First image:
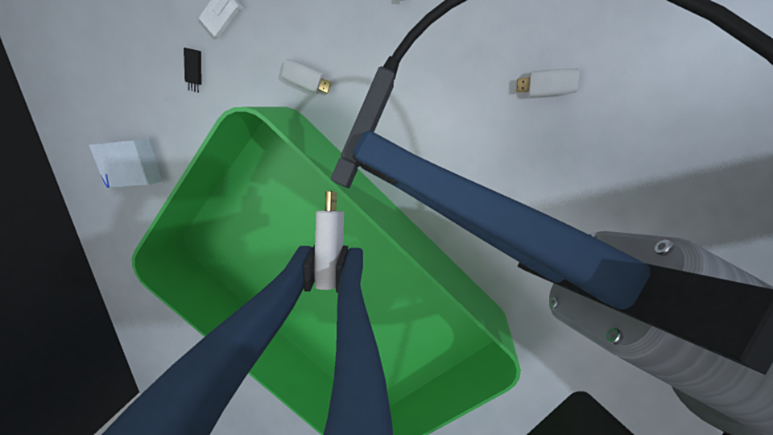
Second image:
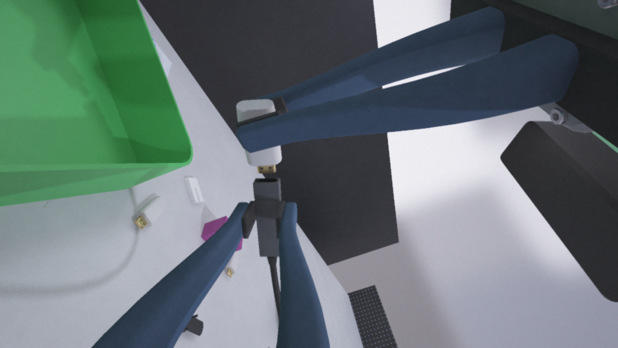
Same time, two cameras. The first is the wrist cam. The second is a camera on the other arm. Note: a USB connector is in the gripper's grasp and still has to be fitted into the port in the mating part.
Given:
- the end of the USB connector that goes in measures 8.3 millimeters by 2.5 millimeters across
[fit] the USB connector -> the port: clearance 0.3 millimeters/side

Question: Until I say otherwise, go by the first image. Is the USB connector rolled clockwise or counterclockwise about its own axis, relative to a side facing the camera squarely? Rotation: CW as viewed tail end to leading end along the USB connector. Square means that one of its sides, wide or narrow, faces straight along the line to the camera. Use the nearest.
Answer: counterclockwise
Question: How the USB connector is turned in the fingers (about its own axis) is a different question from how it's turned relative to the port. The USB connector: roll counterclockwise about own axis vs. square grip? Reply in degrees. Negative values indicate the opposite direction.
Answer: +6
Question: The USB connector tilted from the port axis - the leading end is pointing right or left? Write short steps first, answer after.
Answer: Leading end at [331, 191]
30 mm back along its center line: [328, 275]
If it were straight, that would be at [298, 268]
The difference has a component of 30.4 px right
At about 2.82 px/mm, that's 30.4 / 2.82 = 10.8 mm
Its tail end leans asin(10.8 / 30) = 21° that way, so its leading end points left
So: left
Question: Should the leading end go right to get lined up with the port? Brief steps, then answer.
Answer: Leading end at [331, 191], port at [340, 184]
Gap along the axis ≈ 3.5 mm
Pushed straight in, it lands at [335, 182]
Its miss has a component of 5.4 px left
Scale that way ≈ 2.86 px/mm
Offset = 5.4 / 2.86 = 1.9 mm
So: yes
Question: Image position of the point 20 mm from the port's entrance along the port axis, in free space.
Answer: [317, 235]
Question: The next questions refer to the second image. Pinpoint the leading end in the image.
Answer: [266, 171]
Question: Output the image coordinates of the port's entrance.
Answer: [266, 180]
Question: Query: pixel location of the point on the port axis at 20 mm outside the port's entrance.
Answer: [263, 137]
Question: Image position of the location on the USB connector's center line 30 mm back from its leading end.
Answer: [256, 113]
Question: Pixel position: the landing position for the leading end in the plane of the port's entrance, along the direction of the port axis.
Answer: [267, 178]
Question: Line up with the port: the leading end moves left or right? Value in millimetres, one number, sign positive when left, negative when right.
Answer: +0.4
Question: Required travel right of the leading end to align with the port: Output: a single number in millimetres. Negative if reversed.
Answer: -0.4
